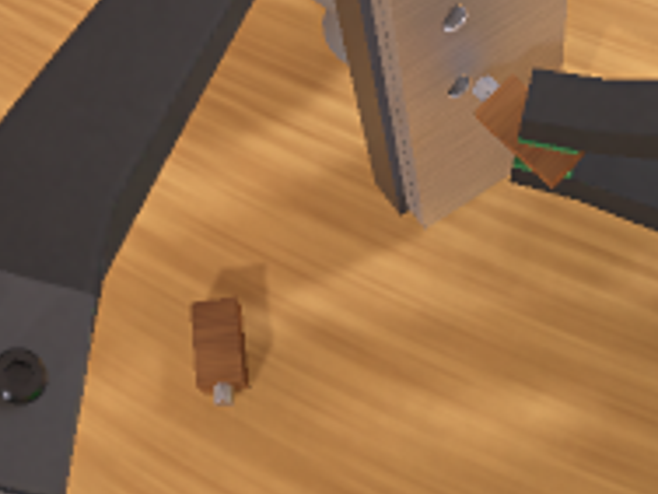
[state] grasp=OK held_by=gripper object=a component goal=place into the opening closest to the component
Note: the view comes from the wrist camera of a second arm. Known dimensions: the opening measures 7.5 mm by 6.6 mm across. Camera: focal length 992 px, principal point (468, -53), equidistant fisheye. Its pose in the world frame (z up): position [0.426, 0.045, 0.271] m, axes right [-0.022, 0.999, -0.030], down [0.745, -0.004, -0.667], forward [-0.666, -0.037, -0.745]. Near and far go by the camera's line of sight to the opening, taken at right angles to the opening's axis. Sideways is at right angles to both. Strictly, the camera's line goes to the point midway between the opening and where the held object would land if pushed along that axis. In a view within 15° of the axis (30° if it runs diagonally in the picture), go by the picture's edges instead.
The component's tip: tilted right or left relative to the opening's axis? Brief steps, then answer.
Tip at (480, 84)
30 mm back along its center line: (568, 164)
If it were straight, that would be at (556, 168)
The difference has a component of 12.6 px right
At about 4.21 px/mm, that's 12.6 / 4.21 = 3.0 mm
Its rear end leans asin(3.0 / 30) = 6° that way, so its tip points left
Answer: left

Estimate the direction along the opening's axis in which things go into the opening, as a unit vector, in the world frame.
[-0.80, -0.60, 0.00]

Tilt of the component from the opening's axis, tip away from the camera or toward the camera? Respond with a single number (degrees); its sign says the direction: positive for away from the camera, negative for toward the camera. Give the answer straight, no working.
-10

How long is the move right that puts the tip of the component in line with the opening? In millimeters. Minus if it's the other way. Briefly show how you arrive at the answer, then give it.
Tip at (480, 84), opening at (459, 87)
Gap along the axis ≈ 2.6 mm
Pushed straight in, it lands at (474, 77)
Its miss has a component of 17.8 px right
Scale that way ≈ 4.01 px/mm
Offset = 17.8 / 4.01 = 4.4 mm
Answer: -4.4

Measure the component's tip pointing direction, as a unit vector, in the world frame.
[-0.69, -0.71, 0.13]

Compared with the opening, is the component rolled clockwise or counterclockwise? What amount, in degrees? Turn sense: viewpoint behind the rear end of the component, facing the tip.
Unclear from this view: somewhere between 31° clockwise and 28° counterclockwise. A closer look or another angle would help.

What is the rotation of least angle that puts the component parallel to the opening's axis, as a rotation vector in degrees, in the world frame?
[4, -6, -9]
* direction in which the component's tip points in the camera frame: [-0.70, -0.60, 0.39]
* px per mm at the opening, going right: 4.0
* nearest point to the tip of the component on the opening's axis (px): (465, 94)
